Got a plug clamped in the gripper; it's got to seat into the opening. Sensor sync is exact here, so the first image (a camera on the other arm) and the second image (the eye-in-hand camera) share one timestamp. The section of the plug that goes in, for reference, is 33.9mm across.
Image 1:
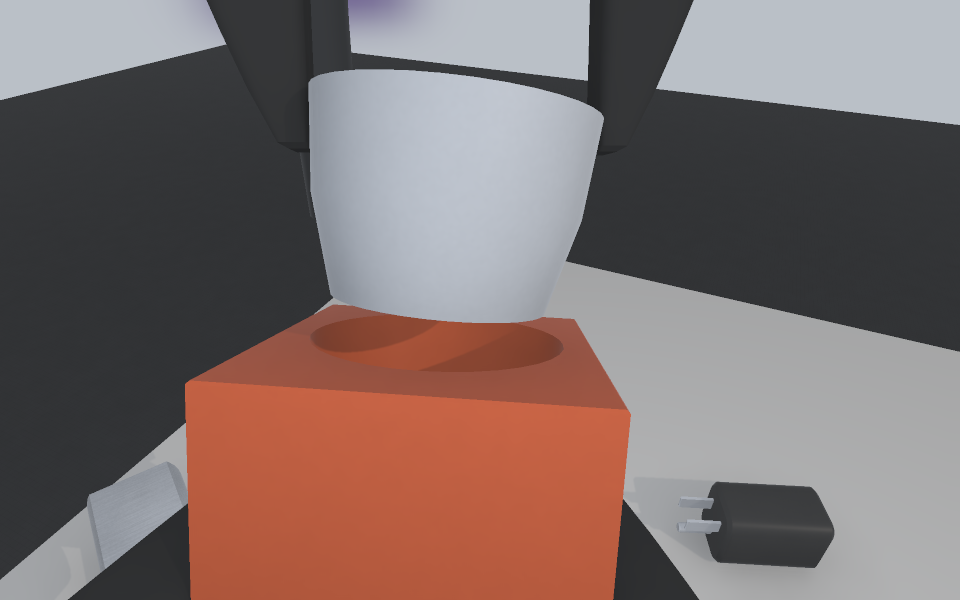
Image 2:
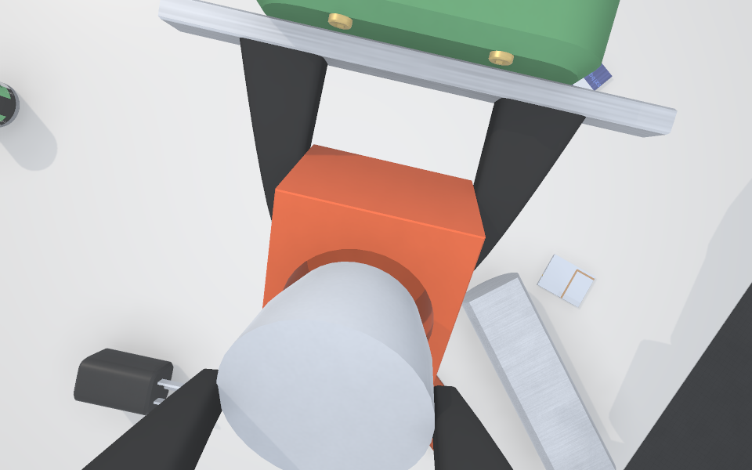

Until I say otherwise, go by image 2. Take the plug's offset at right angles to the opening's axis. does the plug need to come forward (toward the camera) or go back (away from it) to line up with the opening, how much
back, 3.6 mm
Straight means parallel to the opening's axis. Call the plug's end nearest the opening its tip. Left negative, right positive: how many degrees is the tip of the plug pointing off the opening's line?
3°
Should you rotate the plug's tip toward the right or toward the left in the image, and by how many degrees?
Toward the left, 3°
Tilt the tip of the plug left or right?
Left
